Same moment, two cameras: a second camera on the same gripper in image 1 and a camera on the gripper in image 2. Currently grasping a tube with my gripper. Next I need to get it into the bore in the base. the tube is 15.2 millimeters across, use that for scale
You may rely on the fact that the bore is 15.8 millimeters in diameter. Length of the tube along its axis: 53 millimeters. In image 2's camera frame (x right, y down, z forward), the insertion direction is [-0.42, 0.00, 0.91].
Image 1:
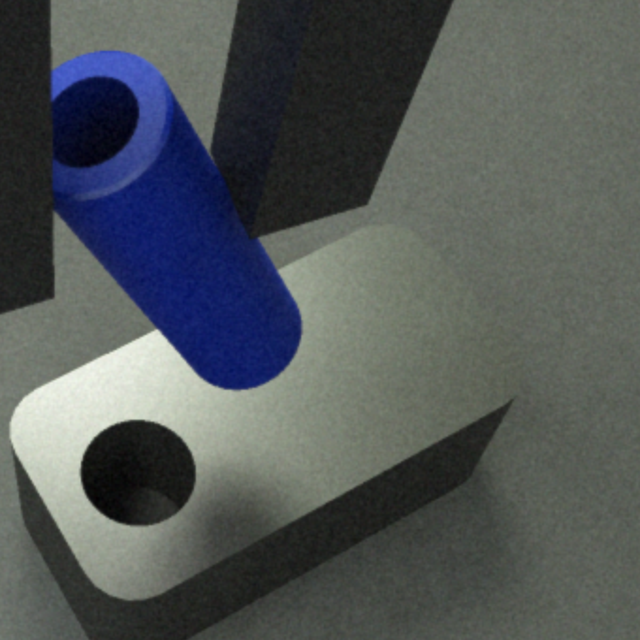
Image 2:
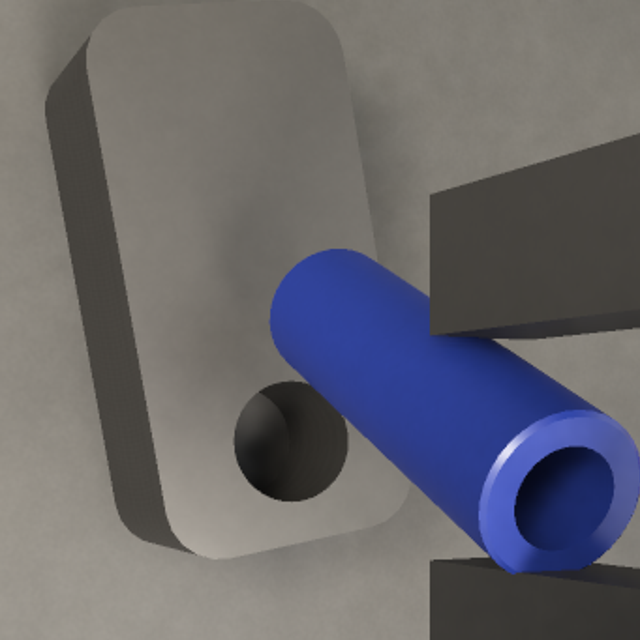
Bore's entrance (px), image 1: (138, 471)
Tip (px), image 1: (241, 331)
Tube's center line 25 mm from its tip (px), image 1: (181, 249)
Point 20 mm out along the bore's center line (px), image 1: (140, 404)
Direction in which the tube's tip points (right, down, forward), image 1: [0.37, 0.38, 0.85]
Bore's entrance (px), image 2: (292, 441)
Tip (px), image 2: (333, 314)
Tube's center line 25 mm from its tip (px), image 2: (424, 386)
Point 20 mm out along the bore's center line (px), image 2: (350, 441)
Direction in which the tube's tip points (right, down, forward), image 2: [-0.41, -0.36, 0.84]
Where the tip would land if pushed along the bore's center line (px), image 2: (265, 329)
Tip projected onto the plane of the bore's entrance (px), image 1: (226, 418)
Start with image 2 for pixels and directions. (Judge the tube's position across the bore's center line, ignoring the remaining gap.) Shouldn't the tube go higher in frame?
No
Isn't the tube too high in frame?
Yes
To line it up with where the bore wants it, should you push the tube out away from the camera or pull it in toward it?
Push out
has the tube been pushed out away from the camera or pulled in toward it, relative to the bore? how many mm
pulled in toward the camera, 1.7 mm
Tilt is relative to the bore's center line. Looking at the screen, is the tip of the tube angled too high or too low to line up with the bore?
Too high
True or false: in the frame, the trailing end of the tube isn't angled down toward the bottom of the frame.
False
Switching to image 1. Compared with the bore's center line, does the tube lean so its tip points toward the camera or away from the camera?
Away
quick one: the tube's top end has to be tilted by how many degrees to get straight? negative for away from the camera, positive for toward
-10.8°
